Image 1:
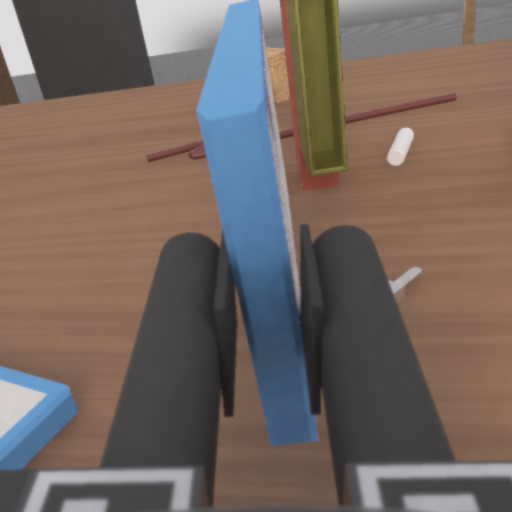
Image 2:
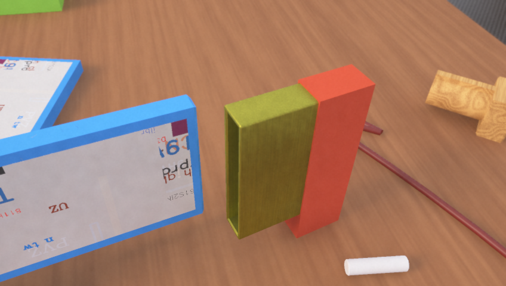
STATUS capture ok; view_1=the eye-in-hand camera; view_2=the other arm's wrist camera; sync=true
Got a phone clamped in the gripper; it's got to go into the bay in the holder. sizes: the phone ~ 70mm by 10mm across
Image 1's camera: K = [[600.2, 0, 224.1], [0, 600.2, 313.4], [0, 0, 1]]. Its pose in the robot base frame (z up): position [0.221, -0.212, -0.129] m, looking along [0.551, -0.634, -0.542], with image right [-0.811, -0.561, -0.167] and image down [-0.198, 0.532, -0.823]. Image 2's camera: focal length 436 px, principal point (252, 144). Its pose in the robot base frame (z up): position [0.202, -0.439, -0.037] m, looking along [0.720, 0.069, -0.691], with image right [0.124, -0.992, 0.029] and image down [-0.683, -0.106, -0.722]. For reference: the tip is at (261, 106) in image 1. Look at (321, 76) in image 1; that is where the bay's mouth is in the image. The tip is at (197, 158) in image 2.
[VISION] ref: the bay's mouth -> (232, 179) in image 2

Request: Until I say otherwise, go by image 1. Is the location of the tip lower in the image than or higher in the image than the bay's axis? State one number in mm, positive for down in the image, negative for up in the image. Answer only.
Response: +9
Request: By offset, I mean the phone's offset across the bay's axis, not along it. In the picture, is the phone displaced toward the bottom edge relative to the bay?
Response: Yes
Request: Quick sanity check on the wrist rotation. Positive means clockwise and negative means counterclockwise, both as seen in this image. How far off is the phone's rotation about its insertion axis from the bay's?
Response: -2°
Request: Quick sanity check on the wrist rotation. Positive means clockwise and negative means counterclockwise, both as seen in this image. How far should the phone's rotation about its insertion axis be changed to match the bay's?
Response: 2°
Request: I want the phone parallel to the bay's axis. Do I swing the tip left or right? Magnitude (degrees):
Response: 2° left
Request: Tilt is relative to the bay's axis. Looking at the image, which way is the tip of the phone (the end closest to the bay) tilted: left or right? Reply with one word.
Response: right
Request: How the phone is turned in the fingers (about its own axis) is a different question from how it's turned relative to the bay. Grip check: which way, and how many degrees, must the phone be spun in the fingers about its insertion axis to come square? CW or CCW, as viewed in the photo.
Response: CW 7°
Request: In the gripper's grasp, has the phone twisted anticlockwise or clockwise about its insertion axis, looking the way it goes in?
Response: Anticlockwise
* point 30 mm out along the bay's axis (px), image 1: (334, 97)
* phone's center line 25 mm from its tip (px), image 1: (261, 125)
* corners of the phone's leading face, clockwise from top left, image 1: (234, 7), (255, 3), (284, 190), (266, 193)
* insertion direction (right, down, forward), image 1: [0.00, -0.55, 0.83]
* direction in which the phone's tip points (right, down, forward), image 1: [0.04, -0.55, 0.84]
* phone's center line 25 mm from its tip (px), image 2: (146, 173)
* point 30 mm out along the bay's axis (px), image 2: (168, 203)
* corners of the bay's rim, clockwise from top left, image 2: (226, 111), (238, 127), (237, 235), (227, 218)
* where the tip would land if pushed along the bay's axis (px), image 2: (211, 154)
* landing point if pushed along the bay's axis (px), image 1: (260, 101)
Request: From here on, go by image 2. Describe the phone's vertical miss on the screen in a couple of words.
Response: Too far up
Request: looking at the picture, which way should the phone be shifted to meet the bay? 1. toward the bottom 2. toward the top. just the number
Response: 1
